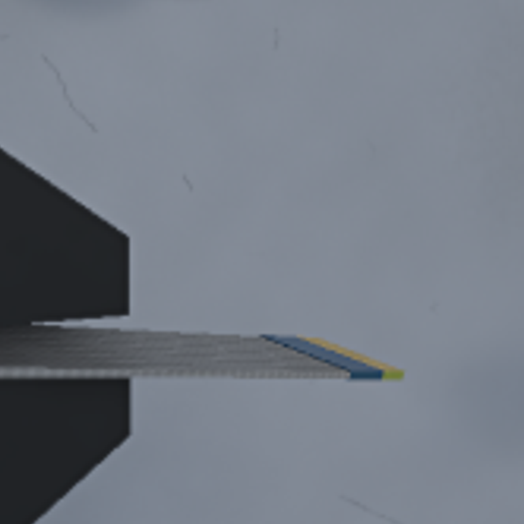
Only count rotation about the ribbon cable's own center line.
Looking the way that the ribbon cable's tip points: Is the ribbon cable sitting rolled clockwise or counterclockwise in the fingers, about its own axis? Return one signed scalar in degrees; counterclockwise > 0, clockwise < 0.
-17
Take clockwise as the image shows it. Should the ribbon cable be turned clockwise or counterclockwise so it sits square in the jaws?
Counterclockwise
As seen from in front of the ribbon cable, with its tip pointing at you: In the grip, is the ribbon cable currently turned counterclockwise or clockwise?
Counterclockwise
